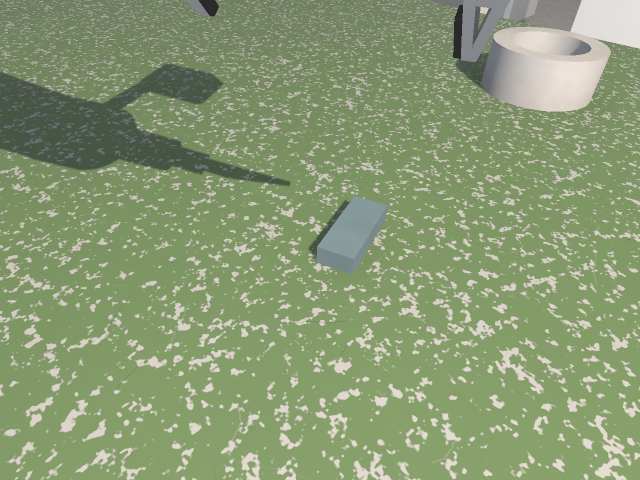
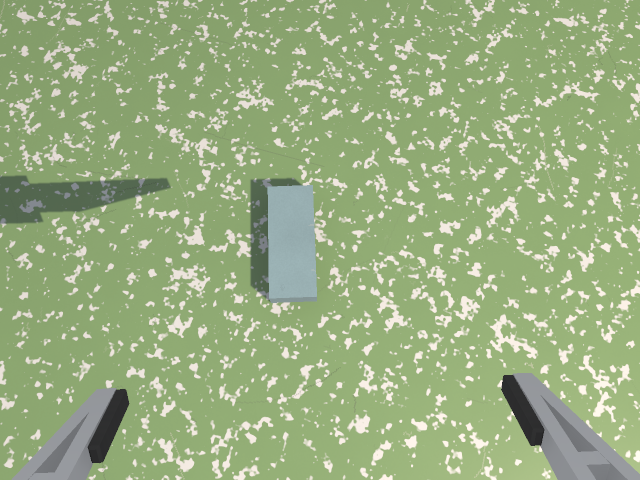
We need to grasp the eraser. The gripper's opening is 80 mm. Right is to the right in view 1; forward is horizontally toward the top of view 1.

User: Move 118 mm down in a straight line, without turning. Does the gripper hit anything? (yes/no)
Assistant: no
